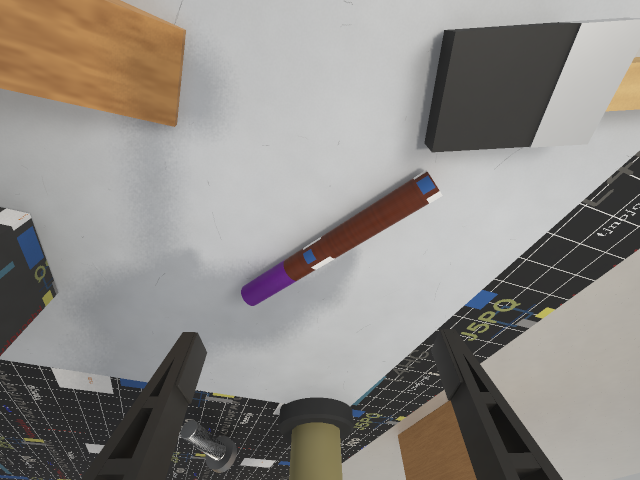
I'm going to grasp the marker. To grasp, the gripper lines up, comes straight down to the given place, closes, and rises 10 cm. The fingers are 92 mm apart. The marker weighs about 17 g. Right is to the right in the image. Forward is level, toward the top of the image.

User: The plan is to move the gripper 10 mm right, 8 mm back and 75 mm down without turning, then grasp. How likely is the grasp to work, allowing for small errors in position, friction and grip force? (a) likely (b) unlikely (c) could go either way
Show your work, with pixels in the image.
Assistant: Open fingertips: (260, 239) and (409, 238)
Their height above the table: 4 mm
Way in: clear.
The fingers overlap it by 12 mm from their tips.
Width at the pads: 43 mm
Once gripped, the pads press on it head-on.
Weight: about 17 g
Center of mass: (327, 248), 6 mm horizontally from the middle of where it's gripped
The pads can hold that.
Answer: a

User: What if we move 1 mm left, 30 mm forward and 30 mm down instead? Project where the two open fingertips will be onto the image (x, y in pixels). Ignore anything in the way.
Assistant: (204, 235) and (427, 233)

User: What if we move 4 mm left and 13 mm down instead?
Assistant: (202, 314) and (414, 312)
